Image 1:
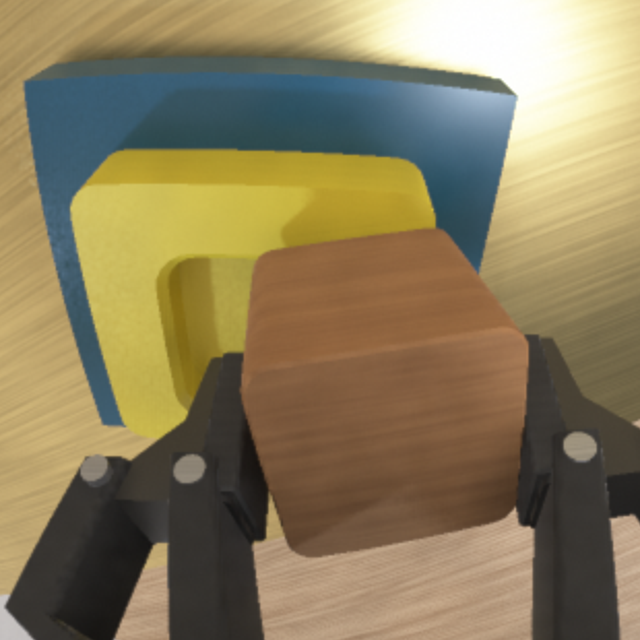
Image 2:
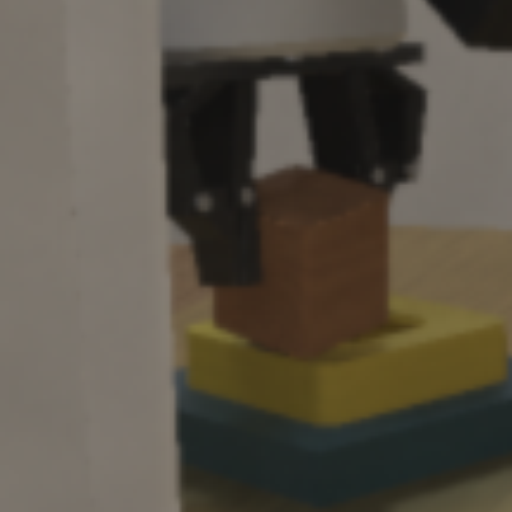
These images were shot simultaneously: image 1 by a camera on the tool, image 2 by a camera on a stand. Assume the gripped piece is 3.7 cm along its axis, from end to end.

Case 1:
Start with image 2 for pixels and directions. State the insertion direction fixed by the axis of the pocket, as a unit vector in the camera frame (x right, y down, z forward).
[0.03, 0.99, 0.13]
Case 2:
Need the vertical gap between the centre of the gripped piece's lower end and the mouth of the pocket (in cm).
0.55
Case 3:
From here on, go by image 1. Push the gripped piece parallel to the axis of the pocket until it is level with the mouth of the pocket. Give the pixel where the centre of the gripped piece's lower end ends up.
[360, 308]
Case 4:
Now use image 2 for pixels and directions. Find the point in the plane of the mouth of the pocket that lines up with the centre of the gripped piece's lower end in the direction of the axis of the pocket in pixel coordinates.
[301, 343]
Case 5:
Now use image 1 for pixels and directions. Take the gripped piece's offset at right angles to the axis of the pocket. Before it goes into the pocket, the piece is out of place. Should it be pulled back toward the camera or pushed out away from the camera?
Pushed out
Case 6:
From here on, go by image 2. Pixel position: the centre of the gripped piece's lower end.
[300, 323]
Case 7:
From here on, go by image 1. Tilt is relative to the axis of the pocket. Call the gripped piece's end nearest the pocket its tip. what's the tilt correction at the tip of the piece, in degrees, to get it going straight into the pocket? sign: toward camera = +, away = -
+9.9°
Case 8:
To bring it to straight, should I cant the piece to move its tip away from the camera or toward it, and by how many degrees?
Tip toward the camera, 9.9°
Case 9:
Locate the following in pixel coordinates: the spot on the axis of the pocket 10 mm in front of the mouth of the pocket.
[266, 383]
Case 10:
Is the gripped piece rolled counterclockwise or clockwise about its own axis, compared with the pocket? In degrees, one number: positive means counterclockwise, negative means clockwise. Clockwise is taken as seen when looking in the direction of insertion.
9.5
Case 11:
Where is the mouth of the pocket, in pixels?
[270, 349]
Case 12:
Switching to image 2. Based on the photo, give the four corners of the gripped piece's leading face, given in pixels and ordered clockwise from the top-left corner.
[208, 325], [296, 288], [391, 321], [305, 361]
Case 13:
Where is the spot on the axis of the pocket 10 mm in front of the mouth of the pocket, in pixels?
[325, 289]
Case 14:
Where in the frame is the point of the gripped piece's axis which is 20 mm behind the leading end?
[300, 254]
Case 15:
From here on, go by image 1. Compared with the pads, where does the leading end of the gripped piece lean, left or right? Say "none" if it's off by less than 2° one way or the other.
left
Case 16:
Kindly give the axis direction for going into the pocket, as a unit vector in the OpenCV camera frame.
[-0.13, -0.62, 0.77]
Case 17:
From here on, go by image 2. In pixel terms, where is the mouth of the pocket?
[327, 324]
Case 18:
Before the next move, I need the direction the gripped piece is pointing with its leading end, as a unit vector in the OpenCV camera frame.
[-0.03, 0.95, 0.31]
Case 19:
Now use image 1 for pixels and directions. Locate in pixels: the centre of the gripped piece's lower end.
[361, 326]
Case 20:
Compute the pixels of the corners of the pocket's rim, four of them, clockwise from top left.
[161, 262], [377, 269], [361, 418], [187, 413]
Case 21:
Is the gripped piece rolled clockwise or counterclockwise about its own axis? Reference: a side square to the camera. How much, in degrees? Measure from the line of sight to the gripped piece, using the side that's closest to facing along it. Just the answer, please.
6.8° clockwise
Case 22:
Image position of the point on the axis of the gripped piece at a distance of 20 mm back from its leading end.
[378, 388]
